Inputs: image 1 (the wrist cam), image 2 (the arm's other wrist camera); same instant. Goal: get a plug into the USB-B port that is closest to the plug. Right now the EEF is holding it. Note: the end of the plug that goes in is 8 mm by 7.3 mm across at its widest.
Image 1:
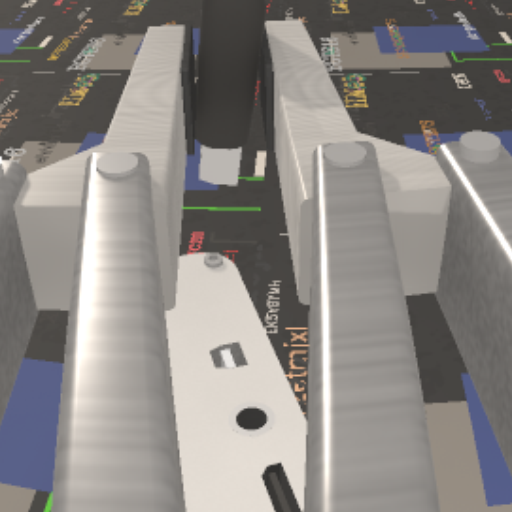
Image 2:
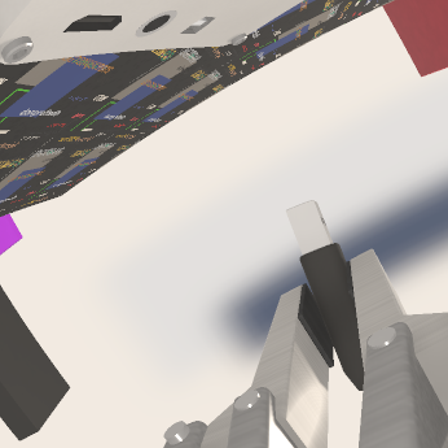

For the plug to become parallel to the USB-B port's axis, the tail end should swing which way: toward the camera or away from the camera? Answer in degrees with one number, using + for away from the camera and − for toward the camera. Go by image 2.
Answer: 17.4
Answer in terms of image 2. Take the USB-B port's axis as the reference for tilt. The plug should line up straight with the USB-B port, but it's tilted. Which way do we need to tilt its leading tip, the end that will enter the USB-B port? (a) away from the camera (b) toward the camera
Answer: b
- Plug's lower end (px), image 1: (218, 169)
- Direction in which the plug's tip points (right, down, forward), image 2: [-0.36, -0.93, 0.05]
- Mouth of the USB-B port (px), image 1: (227, 356)
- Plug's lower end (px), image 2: (301, 205)
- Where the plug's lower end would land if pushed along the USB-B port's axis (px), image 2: (199, 25)
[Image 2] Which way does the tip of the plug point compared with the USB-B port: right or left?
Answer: Right
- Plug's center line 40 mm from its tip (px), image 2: (359, 353)
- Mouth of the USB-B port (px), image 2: (199, 25)
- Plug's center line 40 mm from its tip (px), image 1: (232, 6)
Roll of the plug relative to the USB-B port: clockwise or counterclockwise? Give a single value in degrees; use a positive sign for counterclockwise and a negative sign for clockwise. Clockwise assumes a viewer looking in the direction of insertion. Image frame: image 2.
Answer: -13.4
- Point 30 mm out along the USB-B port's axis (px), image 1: (222, 260)
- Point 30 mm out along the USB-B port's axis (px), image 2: (256, 126)
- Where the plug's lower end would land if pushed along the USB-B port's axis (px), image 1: (228, 356)
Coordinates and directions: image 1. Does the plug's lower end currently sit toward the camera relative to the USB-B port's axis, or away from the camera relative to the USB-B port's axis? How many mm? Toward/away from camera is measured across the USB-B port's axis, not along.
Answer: Toward, 0.1 mm
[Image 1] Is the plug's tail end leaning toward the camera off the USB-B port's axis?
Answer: Yes
